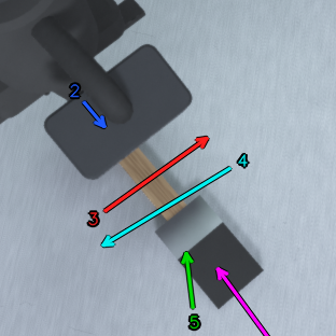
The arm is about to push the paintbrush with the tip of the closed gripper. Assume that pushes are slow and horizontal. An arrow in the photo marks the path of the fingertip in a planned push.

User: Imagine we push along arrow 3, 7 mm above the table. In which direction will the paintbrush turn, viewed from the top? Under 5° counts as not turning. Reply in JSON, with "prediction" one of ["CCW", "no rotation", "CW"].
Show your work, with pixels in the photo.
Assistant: The push goes from (105, 210) to (206, 138).
In the photo, it goes mostly right.
The center of mass is at (180, 217).
The push's line passes above the center of mass.
Pushing right, above the center of mass, turns it clockwise.
Answer: {"prediction": "CW"}
